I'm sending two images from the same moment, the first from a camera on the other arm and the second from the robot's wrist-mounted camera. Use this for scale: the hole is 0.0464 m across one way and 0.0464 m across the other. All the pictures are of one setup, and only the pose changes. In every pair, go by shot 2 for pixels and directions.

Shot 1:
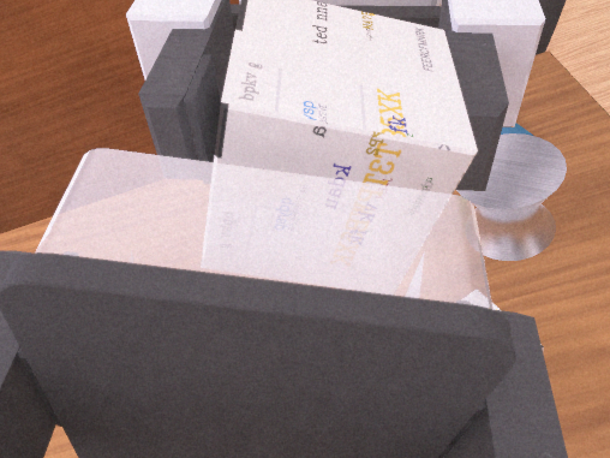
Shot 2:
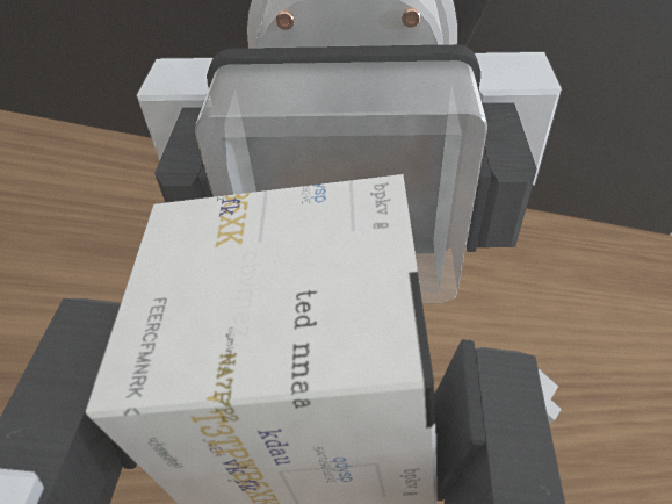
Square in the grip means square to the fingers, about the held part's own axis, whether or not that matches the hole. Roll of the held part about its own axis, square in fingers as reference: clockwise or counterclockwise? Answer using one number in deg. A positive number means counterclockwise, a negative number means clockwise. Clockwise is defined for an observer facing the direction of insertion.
15
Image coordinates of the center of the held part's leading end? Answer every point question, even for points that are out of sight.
(301, 272)
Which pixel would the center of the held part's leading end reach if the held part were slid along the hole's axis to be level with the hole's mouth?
(307, 218)
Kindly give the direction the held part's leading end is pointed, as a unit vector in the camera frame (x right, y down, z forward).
[-0.03, -0.74, 0.67]

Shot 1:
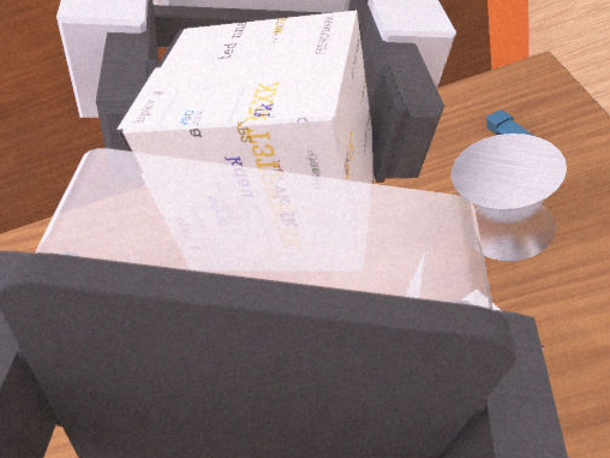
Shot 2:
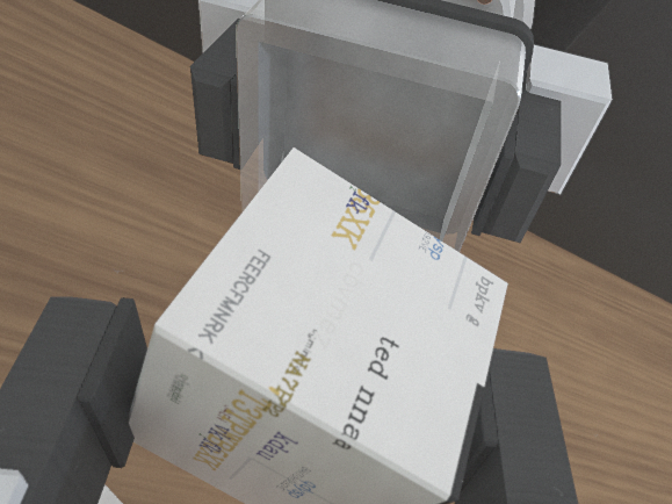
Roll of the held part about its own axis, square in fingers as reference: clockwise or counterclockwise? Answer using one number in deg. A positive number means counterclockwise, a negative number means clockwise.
-18
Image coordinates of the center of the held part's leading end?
(352, 280)
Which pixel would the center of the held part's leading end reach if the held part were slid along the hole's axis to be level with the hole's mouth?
(380, 201)
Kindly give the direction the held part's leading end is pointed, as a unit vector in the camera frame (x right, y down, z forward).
[0.34, -0.68, 0.65]

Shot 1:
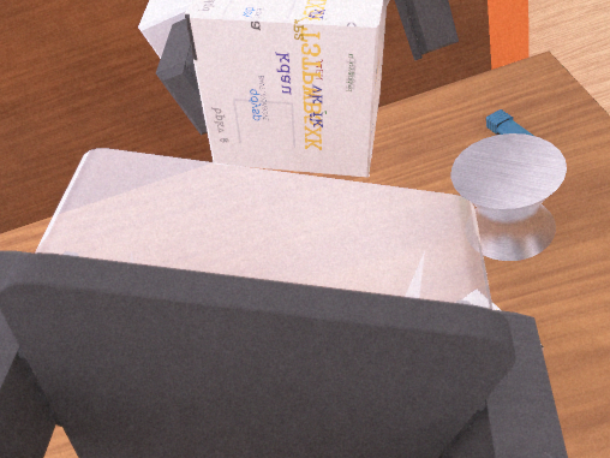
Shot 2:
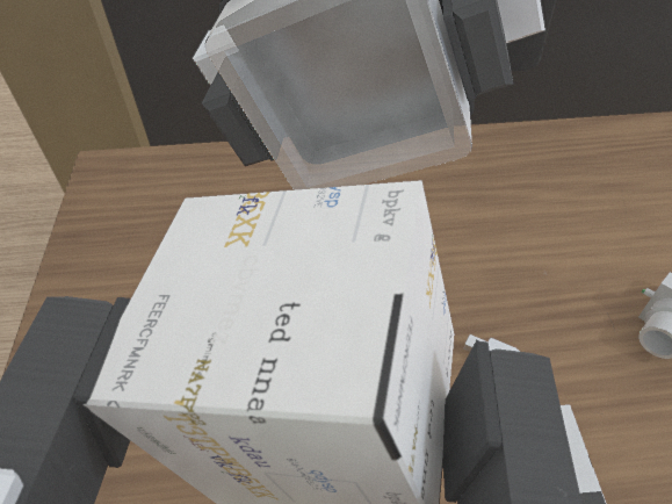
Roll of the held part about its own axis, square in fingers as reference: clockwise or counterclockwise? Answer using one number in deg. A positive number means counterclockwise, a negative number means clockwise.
22
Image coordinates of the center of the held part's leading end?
(331, 269)
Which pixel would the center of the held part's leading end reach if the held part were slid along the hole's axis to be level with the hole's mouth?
(358, 108)
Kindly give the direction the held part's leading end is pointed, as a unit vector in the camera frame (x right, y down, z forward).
[0.18, -0.78, 0.60]

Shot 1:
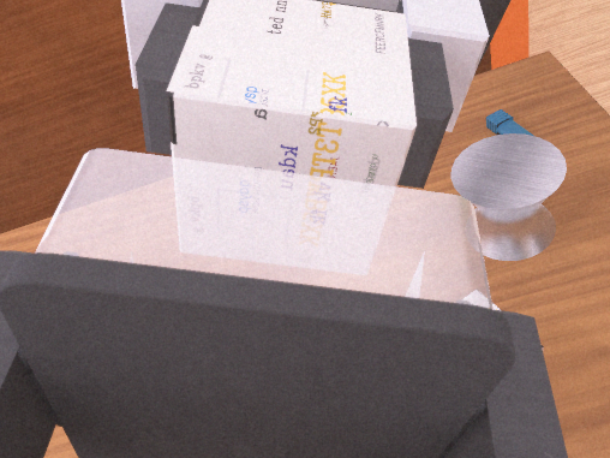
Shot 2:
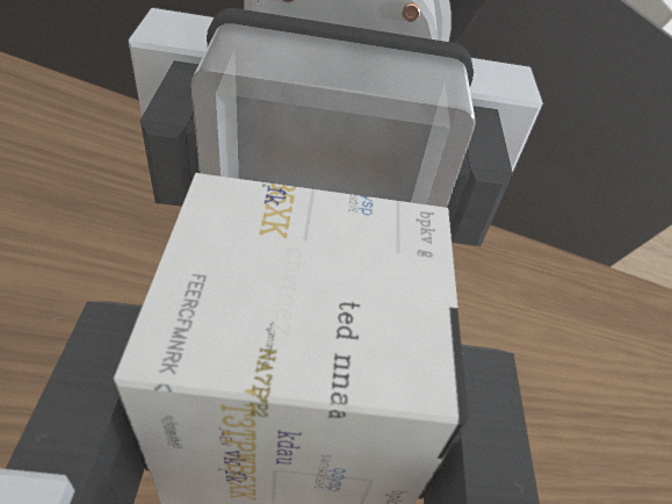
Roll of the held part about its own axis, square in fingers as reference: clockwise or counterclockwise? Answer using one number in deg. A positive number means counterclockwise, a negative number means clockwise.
0
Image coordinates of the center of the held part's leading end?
(314, 272)
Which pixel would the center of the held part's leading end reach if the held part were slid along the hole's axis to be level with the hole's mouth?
(323, 200)
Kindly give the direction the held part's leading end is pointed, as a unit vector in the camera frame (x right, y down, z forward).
[0.05, -0.75, 0.66]

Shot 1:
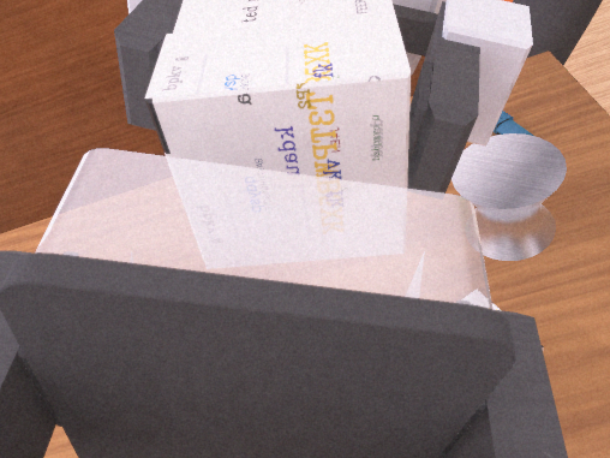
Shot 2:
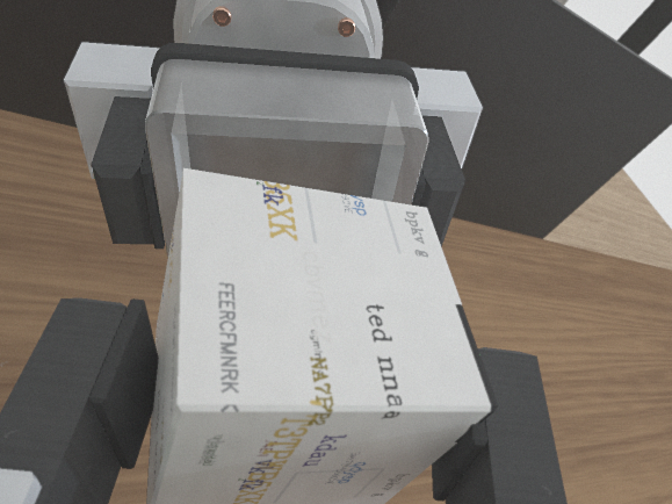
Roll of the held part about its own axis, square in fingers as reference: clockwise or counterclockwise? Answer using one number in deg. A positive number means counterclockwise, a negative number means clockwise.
-13
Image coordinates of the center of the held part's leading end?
(282, 267)
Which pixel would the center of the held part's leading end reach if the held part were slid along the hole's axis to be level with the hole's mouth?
(281, 204)
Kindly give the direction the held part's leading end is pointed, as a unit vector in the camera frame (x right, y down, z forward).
[-0.17, -0.78, 0.60]
